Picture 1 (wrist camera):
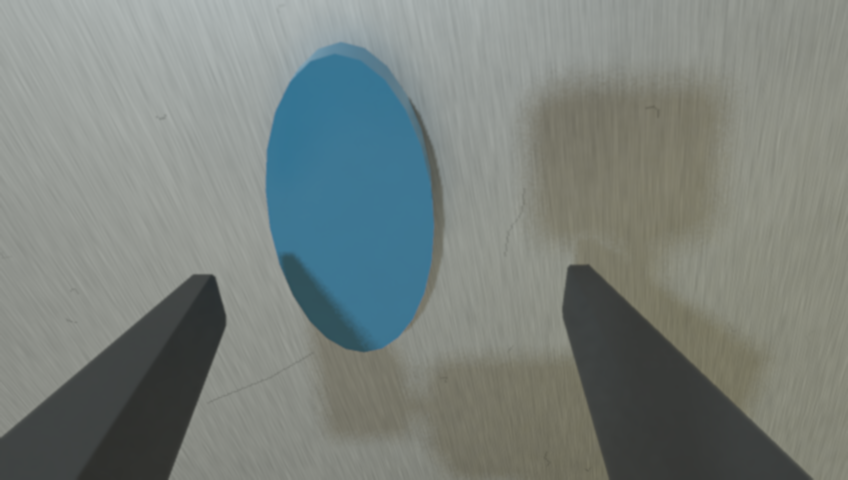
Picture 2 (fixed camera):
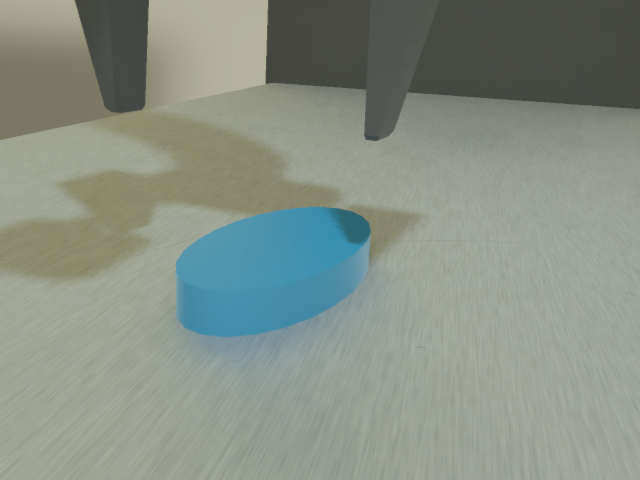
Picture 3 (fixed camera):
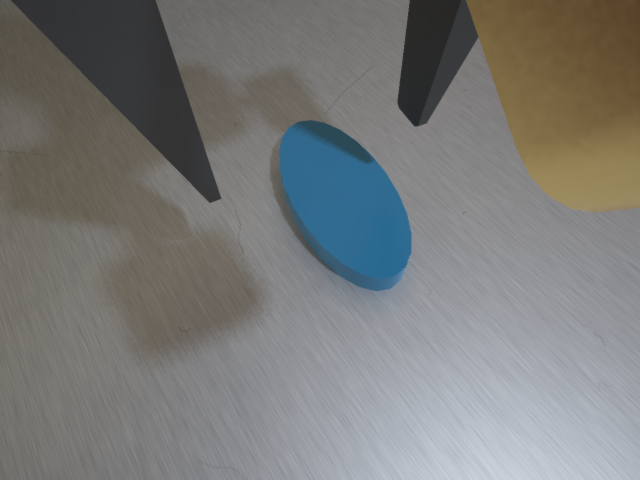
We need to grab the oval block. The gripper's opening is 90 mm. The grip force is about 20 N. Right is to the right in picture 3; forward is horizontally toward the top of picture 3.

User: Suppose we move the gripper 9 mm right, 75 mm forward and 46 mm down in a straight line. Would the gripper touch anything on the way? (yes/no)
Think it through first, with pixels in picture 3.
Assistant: Path of the gripper's tip: [316, 149] to [332, 111]
Height above the table: 53 mm to 7 mm
Nothing is in the way.
Answer: no
